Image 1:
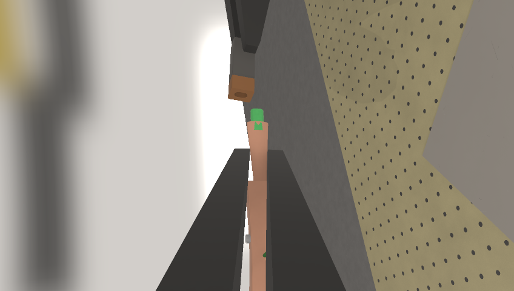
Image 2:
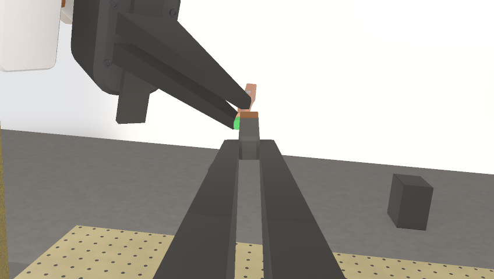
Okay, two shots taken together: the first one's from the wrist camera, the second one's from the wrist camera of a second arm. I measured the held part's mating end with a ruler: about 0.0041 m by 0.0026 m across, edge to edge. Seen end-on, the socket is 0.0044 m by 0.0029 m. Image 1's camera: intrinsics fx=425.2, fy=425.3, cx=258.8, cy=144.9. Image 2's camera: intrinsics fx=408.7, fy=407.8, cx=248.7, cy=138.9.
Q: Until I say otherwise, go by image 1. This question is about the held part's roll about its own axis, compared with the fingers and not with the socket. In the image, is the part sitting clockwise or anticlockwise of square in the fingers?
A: clockwise
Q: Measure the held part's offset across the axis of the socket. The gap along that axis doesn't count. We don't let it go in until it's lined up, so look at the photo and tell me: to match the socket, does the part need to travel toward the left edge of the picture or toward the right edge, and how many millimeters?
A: Toward the left edge, 5.4 mm
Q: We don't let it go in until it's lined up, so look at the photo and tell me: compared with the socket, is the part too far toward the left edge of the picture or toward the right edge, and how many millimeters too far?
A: Toward the right edge, 5.4 mm
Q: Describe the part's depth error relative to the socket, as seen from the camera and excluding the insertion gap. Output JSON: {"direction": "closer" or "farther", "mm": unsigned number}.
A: {"direction": "closer", "mm": 3.5}
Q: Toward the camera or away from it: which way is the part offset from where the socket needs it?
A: Toward
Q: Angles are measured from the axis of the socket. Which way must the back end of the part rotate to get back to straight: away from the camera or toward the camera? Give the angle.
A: Toward the camera, 6°
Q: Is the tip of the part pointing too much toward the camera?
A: Yes
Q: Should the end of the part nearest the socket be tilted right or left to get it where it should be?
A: right
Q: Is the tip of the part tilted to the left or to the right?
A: The tip is tilted to the left.
